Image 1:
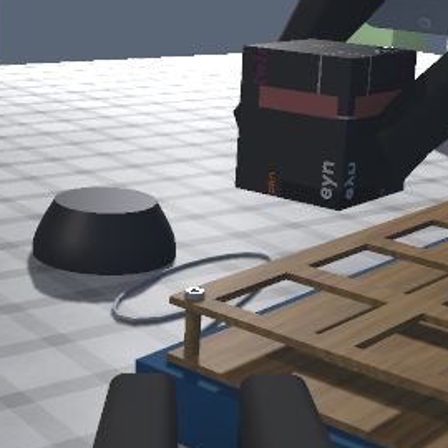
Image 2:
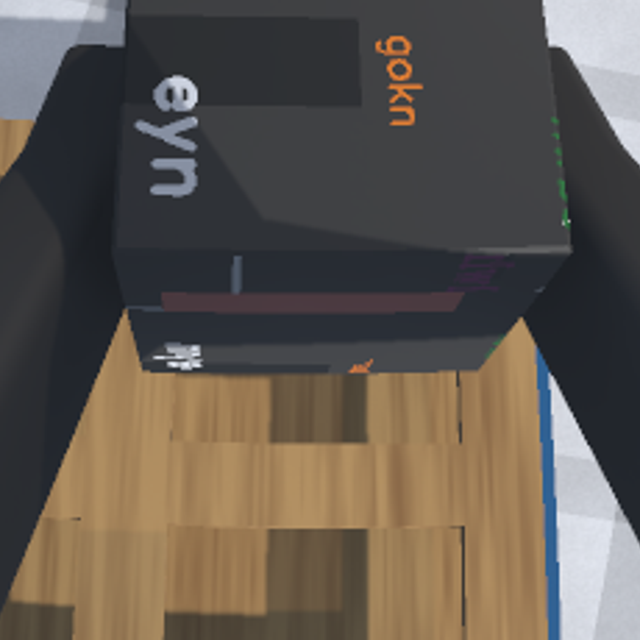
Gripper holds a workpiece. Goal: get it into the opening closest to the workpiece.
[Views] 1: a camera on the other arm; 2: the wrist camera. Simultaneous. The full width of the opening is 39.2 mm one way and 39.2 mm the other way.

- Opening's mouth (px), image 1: (301, 301)
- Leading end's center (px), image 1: (319, 189)
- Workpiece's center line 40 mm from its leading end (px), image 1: (330, 56)
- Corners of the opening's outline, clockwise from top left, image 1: (213, 299), (286, 272), (389, 303), (318, 334)
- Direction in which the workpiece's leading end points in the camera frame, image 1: [-0.04, 0.96, 0.26]
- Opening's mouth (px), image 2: (318, 308)
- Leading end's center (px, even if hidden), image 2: (309, 220)
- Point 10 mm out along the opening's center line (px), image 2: (322, 287)
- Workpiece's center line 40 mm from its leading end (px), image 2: (337, 62)
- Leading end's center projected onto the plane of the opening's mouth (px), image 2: (296, 308)
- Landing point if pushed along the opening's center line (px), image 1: (309, 303)
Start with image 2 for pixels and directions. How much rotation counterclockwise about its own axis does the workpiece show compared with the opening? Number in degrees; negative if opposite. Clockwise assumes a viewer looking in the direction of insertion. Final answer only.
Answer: +1
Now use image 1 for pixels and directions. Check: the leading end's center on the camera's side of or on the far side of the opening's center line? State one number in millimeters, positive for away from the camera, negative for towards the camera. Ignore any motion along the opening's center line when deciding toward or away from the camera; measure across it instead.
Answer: -2
